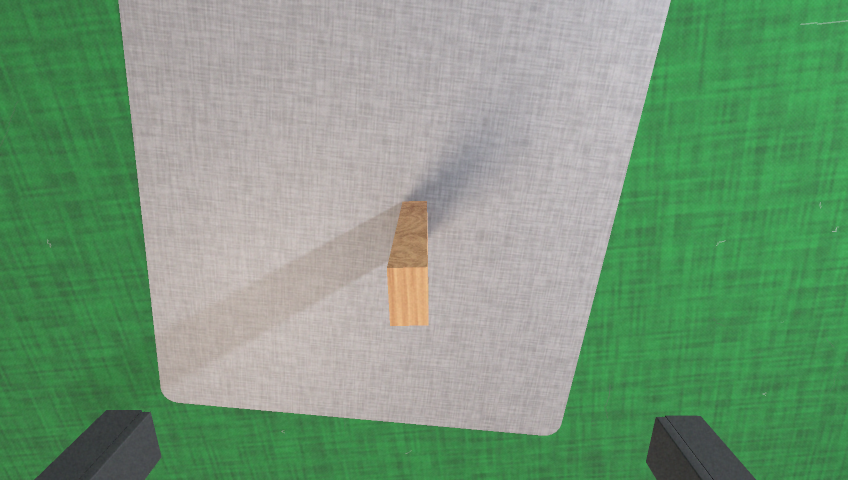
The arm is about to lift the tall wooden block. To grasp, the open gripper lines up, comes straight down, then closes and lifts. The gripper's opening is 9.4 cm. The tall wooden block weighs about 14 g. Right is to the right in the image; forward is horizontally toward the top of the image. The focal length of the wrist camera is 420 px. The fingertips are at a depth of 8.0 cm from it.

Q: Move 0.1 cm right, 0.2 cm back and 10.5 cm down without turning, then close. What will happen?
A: It's held firmly, and lifts cleanly.

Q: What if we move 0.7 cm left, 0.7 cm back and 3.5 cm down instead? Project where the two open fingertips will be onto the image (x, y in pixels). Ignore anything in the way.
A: (214, 359) and (555, 362)

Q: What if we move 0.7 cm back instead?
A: (165, 464) and (642, 469)

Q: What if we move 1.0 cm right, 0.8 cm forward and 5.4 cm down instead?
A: (292, 278) and (598, 281)

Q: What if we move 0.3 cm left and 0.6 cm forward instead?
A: (138, 408) and (641, 413)

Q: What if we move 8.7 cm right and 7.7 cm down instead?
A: (525, 275) and (783, 277)

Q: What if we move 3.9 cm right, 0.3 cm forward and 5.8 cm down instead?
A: (386, 289) and (680, 291)

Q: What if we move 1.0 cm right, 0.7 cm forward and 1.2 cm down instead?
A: (231, 364) and (671, 368)
